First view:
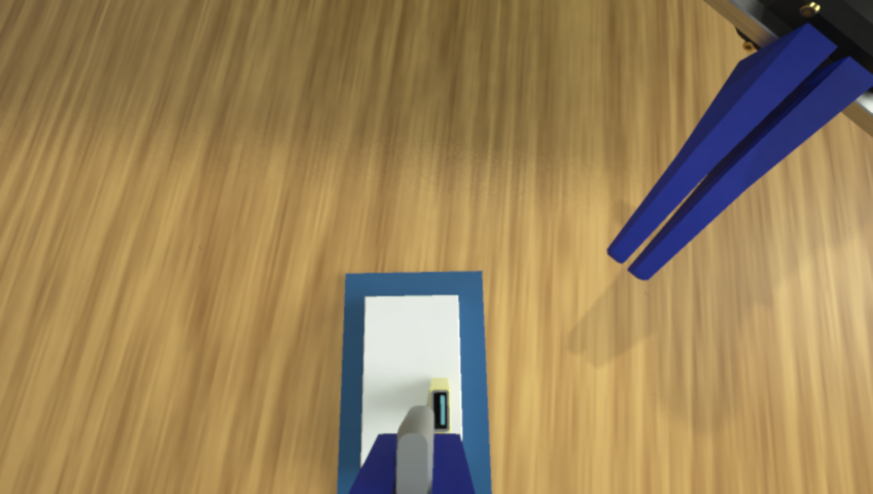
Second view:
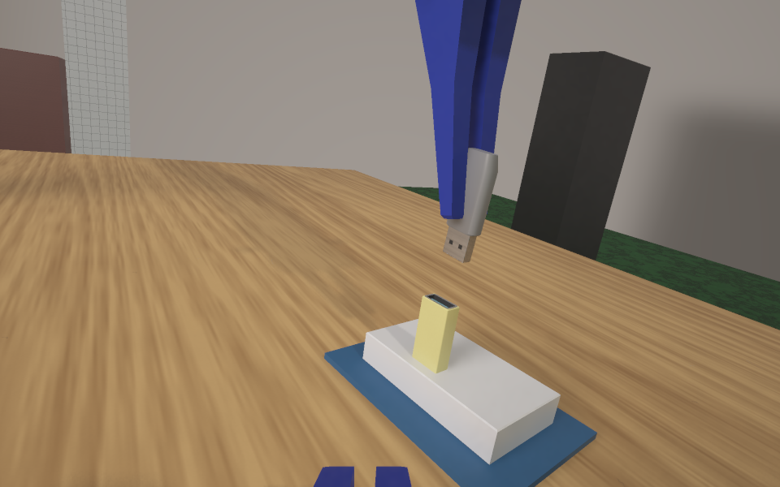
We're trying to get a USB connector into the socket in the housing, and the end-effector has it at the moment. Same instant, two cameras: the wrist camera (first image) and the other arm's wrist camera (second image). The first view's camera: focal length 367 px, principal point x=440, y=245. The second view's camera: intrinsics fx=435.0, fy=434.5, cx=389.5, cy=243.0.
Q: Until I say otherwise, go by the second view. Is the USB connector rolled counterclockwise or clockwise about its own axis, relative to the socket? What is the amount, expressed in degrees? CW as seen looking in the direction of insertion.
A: clockwise, 1°

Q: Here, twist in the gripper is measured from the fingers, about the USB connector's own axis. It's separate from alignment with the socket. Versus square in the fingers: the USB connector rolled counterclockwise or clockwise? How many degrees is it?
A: 0°

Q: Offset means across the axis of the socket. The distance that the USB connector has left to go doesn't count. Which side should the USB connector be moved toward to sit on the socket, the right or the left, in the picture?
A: left

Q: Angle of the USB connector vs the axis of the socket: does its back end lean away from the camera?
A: no

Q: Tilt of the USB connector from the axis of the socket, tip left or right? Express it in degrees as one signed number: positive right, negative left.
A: -3

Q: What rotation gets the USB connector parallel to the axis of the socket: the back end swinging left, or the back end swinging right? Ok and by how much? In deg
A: left, 3°

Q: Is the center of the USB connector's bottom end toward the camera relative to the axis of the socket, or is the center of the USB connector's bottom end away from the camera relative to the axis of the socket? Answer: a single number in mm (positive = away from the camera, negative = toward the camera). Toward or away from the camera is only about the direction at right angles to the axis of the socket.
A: 5.0

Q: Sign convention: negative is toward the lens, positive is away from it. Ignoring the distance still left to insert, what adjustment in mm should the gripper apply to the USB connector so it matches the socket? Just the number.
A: -5.0
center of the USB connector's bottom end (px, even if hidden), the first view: x=422, y=427
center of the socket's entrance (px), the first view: x=440, y=410
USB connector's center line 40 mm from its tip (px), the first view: x=413, y=462
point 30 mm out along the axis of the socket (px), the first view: x=440, y=434
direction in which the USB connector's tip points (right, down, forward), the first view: [0.00, 0.30, 0.95]
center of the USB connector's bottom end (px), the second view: x=456, y=256
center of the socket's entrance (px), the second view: x=440, y=301
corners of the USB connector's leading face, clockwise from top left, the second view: x=442, y=251, x=449, y=250, x=470, y=262, x=462, y=263
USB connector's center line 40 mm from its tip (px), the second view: x=480, y=161
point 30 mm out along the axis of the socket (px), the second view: x=453, y=232
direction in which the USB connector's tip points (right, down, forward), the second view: [-0.18, 0.92, 0.34]
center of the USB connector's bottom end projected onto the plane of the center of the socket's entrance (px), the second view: x=448, y=298
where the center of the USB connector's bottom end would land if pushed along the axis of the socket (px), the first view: x=424, y=414

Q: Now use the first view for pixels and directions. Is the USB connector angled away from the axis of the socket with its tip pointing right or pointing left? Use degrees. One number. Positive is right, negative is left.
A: 0
